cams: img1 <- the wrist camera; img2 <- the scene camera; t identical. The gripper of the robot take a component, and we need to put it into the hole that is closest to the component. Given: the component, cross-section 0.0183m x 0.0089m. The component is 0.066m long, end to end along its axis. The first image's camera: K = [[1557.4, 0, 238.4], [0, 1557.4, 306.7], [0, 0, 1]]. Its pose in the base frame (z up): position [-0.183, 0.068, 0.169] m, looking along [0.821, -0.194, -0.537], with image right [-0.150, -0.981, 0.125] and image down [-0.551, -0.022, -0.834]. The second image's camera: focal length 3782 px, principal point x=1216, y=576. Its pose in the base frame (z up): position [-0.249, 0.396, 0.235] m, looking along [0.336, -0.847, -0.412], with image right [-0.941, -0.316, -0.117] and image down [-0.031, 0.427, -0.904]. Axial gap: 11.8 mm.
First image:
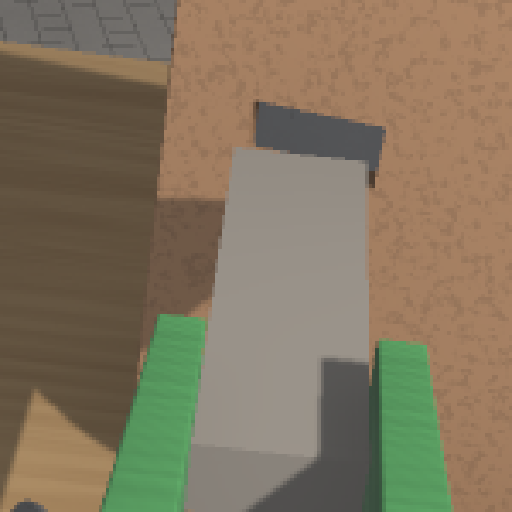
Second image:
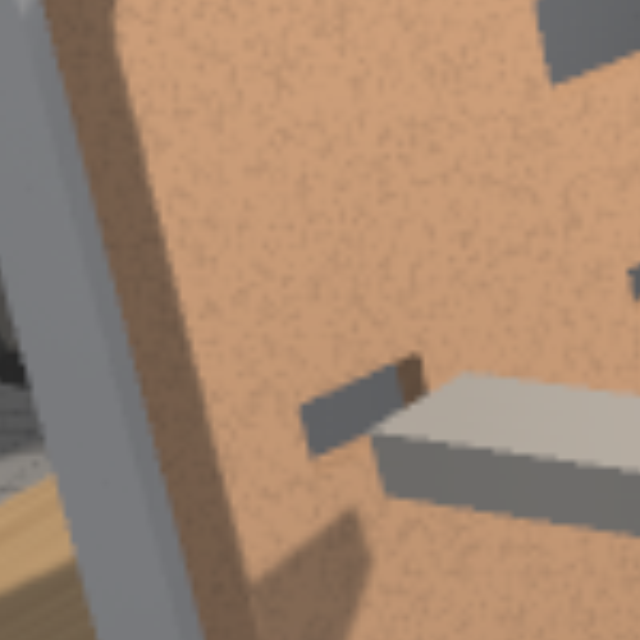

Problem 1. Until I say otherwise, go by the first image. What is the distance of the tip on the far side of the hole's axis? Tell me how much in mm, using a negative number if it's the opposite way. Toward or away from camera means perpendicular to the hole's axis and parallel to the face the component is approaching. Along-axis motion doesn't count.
+0.4

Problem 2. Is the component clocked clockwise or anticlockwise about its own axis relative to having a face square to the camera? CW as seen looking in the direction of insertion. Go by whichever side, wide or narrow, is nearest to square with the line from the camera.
clockwise

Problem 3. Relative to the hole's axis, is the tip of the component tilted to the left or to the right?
left

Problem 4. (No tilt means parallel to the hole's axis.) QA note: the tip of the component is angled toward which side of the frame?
Left
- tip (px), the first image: x=296, y=182
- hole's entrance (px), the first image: x=314, y=145
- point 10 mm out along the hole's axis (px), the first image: x=301, y=175
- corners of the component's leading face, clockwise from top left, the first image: x=234, y=146, x=366, y=161, x=357, y=217, x=228, y=202
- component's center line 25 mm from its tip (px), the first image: x=290, y=276
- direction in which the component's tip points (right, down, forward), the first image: [0.06, -0.54, 0.84]
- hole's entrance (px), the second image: x=367, y=414
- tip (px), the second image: x=424, y=433
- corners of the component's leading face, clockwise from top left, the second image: x=367, y=431, x=465, y=371, x=479, y=435, x=383, y=496
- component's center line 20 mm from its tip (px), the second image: x=546, y=451
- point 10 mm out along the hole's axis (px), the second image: x=417, y=427
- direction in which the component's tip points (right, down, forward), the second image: [-0.85, -0.13, 0.50]
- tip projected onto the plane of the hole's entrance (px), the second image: x=366, y=418
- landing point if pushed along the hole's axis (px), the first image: x=311, y=147

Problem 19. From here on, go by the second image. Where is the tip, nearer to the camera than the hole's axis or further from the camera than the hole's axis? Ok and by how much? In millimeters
0.1 mm nearer

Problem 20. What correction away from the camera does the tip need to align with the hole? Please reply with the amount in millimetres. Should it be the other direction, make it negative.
+0.1
